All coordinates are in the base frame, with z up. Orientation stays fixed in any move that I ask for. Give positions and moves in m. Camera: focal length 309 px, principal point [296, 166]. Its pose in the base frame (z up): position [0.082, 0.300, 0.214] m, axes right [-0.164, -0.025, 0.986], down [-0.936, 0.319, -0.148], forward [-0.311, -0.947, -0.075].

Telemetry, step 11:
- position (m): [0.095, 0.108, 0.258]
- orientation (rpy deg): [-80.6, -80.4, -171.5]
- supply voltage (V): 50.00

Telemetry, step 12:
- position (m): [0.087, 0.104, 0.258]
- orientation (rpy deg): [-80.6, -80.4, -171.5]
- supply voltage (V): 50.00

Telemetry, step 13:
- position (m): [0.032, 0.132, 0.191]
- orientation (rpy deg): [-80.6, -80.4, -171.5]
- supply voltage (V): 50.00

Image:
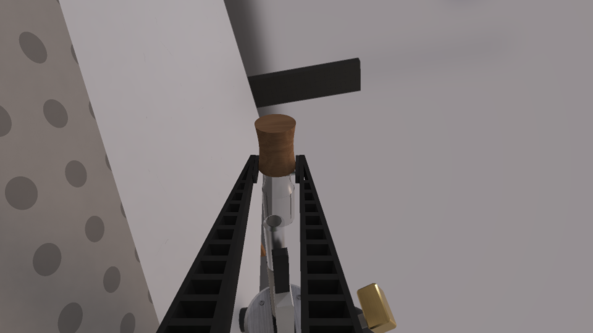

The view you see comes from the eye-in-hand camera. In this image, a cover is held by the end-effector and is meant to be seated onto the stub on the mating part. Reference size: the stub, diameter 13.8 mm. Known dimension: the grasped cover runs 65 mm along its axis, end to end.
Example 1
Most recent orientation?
[-80.6, -80.4, -171.5]
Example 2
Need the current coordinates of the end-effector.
[0.032, 0.132, 0.191]
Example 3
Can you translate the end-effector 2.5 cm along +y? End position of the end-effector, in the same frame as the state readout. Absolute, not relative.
[0.032, 0.157, 0.191]
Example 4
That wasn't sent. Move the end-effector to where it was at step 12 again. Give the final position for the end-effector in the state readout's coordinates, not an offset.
[0.087, 0.104, 0.258]
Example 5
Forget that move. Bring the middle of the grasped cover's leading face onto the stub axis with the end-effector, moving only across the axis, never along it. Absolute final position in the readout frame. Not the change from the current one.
[0.032, 0.133, 0.187]
